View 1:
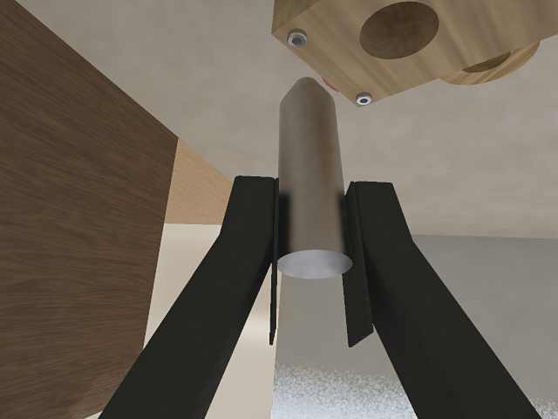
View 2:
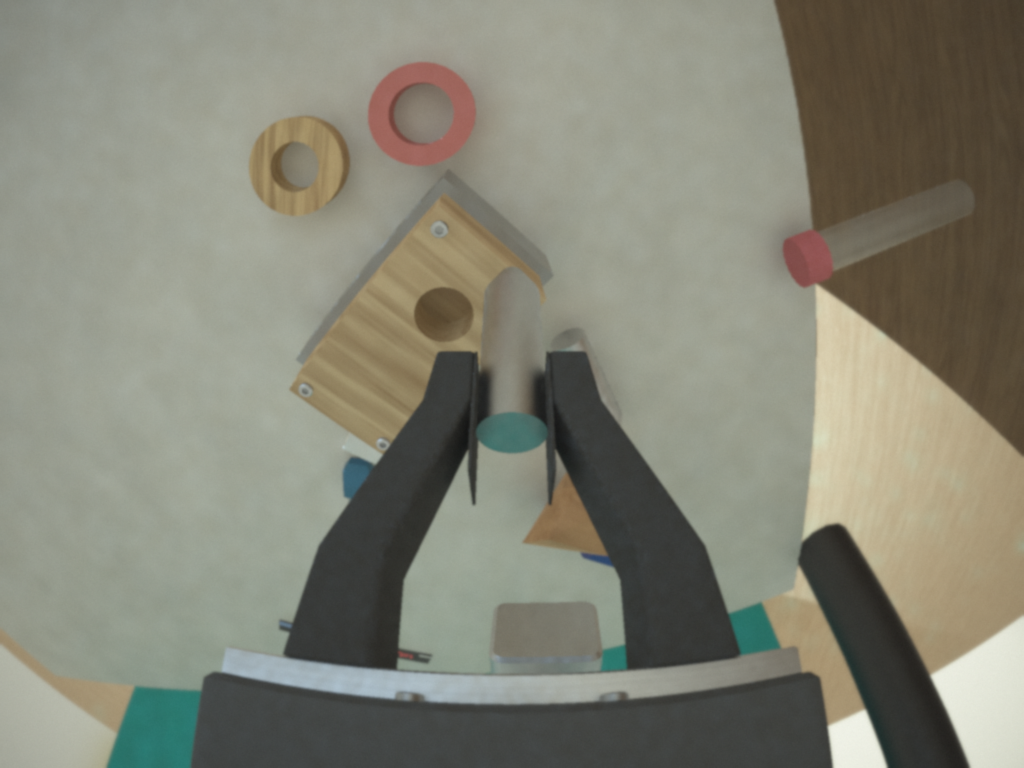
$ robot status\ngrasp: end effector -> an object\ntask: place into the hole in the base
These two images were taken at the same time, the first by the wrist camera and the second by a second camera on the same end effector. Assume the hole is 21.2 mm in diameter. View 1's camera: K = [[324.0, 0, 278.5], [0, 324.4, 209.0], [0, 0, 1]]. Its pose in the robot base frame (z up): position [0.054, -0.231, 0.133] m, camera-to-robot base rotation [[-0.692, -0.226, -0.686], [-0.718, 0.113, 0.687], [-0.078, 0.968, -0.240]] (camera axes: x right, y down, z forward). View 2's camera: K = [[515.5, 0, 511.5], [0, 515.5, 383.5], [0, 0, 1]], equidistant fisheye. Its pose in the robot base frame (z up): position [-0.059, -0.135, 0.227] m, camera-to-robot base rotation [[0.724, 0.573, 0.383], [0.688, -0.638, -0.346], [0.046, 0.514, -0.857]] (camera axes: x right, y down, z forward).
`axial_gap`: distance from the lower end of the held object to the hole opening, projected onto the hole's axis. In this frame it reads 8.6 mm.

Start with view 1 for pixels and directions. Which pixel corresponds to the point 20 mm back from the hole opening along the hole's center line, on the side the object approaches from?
(398, 95)

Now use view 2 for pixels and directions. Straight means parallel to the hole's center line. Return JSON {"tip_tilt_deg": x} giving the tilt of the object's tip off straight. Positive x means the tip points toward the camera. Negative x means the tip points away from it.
{"tip_tilt_deg": 18}

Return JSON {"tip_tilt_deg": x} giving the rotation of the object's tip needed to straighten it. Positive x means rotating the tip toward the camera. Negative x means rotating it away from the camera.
{"tip_tilt_deg": -18}

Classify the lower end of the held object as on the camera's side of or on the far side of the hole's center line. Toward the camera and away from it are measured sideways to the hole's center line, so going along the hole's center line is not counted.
camera's side

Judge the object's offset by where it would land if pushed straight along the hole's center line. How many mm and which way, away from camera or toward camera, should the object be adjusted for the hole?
18.4 mm away from the camera.

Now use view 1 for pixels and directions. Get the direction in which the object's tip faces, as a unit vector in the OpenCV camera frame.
[0.02, -0.85, 0.53]

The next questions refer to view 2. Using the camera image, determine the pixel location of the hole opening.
(443, 315)

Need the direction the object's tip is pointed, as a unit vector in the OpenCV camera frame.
[0.00, -0.75, 0.66]

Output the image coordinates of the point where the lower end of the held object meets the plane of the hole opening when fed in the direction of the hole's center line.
(510, 268)

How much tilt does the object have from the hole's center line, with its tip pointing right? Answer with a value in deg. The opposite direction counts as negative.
1

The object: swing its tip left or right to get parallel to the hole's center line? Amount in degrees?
left, 1 deg

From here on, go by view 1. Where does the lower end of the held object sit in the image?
(306, 87)

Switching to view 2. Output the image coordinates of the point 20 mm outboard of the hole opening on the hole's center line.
(439, 340)

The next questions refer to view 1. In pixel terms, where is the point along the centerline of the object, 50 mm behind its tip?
(311, 220)

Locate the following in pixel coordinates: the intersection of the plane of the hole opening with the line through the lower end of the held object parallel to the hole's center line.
(307, 64)

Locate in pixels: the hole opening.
(397, 33)

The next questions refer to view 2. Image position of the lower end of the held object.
(511, 276)

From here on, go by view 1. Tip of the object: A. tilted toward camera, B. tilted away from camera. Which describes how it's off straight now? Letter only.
B
